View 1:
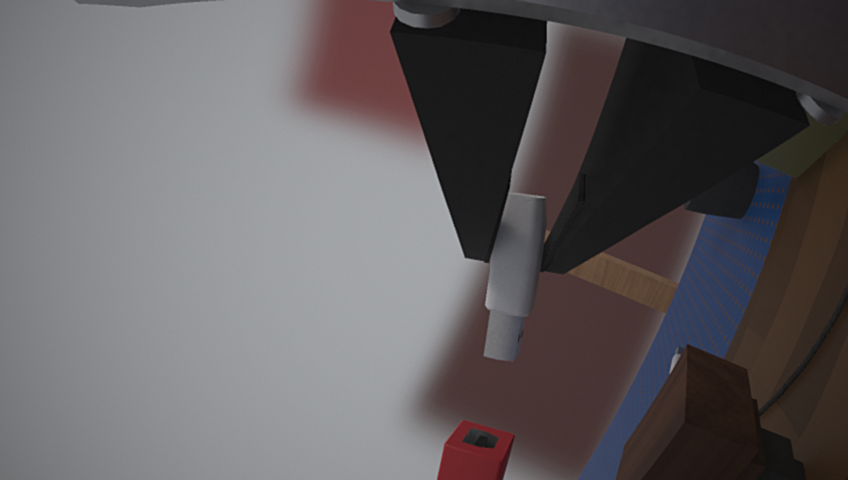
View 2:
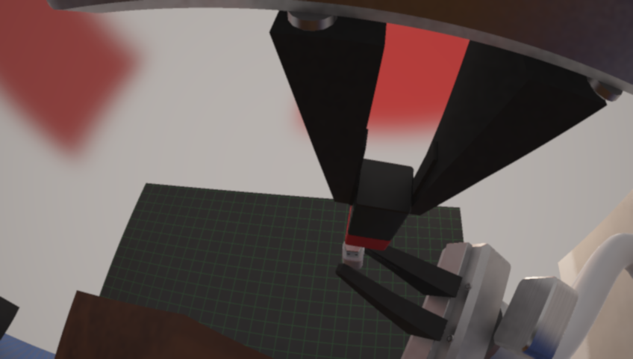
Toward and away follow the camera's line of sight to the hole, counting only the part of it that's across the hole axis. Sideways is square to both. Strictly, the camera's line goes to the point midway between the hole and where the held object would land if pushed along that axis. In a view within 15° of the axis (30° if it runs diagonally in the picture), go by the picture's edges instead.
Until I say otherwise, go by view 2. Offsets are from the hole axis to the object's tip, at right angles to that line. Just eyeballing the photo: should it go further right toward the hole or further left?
It should go further right.
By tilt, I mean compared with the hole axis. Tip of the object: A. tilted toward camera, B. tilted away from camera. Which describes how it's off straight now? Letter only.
A
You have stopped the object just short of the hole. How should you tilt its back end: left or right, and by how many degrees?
Left, 5°
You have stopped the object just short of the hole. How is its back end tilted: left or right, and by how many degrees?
Right, 5°
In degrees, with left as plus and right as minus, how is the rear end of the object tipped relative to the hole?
-5°
